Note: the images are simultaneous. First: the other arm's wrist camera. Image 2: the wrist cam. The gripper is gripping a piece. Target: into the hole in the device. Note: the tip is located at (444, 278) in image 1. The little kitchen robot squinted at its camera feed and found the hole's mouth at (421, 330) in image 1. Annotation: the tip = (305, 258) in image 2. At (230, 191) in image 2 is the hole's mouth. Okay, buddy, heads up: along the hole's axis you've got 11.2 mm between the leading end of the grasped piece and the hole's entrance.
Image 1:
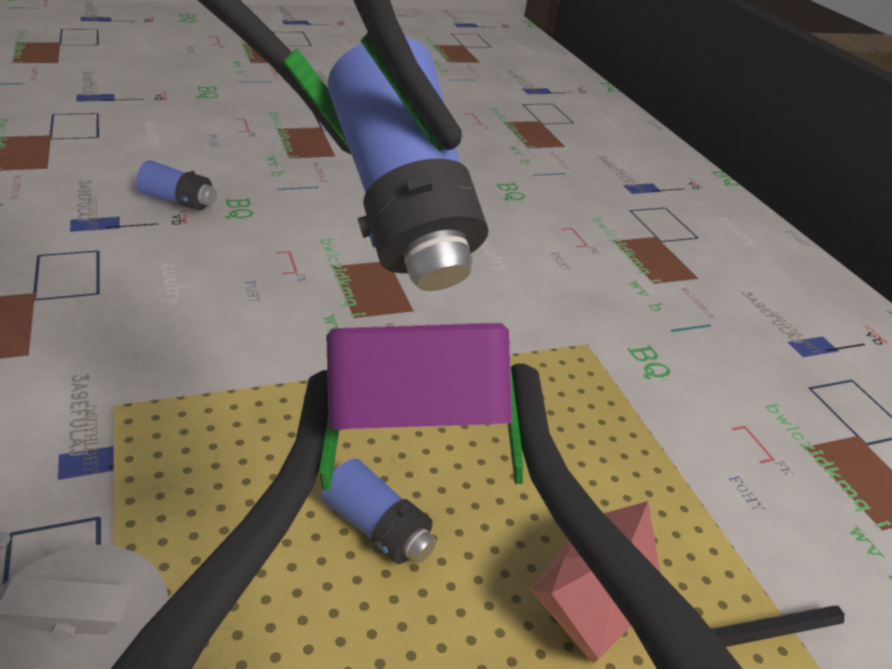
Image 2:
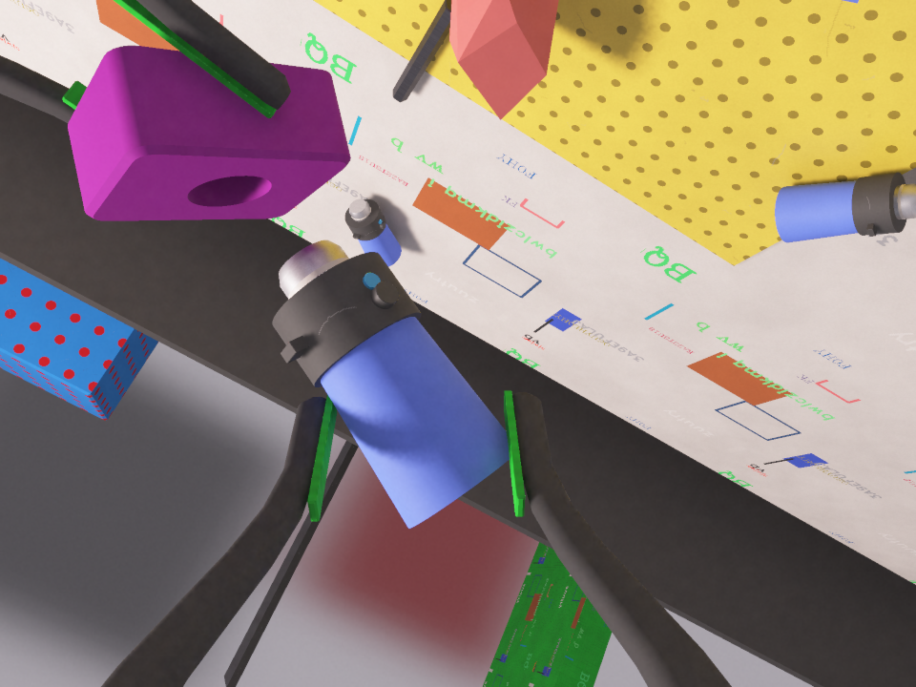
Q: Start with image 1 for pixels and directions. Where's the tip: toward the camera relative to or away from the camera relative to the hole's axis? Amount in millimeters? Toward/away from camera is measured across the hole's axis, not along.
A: 14.0 mm away

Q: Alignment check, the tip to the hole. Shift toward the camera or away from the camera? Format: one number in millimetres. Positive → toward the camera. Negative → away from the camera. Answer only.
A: 14.0

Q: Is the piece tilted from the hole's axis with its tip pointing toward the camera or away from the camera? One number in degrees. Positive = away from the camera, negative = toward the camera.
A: -16.6

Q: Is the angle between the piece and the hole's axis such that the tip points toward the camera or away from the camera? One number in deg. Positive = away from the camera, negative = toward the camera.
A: -16.6
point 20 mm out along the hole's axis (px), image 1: (418, 223)
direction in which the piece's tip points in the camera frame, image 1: [0.28, 0.91, -0.30]
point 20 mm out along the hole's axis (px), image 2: (255, 304)
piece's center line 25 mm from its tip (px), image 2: (381, 368)
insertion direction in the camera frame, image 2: [-0.23, -0.97, 0.08]
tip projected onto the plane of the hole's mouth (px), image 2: (292, 201)
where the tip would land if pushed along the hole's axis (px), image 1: (446, 333)

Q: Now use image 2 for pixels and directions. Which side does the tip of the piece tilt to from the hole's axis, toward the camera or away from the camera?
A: away

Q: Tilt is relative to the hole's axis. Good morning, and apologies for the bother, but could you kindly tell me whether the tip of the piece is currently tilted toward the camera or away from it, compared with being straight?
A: Away

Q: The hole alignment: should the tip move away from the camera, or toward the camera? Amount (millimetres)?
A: 10.6 mm toward
